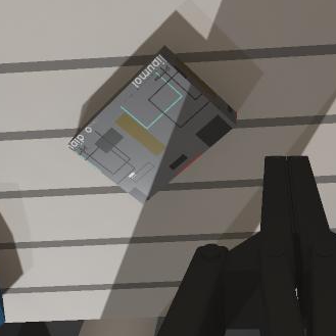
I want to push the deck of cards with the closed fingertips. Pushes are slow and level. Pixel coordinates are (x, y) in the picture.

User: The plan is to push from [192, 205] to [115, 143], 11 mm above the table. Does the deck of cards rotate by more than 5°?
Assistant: Yes.
